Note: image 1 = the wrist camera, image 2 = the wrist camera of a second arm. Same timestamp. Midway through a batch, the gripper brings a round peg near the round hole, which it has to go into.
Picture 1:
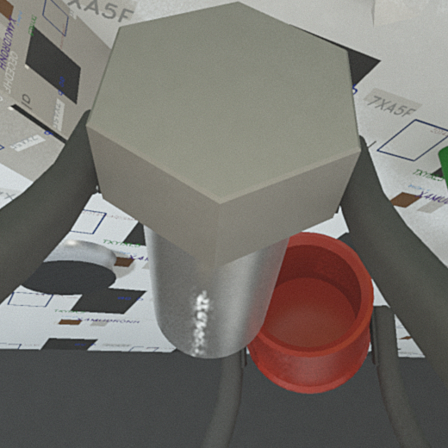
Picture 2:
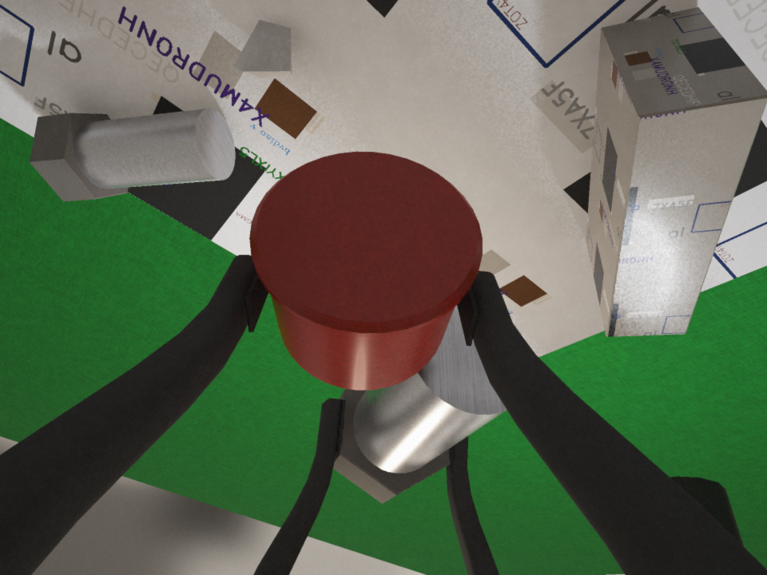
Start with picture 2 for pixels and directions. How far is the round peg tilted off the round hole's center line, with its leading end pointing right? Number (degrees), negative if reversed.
+11
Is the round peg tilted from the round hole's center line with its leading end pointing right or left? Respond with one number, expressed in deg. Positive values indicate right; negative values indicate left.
+11
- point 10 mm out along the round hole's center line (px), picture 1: (305,272)
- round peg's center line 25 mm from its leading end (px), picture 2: (434,388)
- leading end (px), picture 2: (471,350)
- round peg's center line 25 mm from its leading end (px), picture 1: (215,256)
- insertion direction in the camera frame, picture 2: [0.07, -0.54, -0.84]
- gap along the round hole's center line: 5.8 mm
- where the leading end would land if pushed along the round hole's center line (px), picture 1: (214,309)
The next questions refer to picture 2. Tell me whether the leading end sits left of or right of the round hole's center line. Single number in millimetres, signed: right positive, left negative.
+26.4
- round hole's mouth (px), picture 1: (306,289)
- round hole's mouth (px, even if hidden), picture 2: (362,310)
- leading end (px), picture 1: (211,300)
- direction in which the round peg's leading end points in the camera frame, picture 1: [-0.11, 0.63, 0.77]
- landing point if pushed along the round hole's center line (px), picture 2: (477,338)
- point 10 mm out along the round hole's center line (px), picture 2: (361,331)
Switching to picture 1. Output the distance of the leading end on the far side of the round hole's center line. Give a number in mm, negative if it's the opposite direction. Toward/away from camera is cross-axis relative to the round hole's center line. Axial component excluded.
-0.6
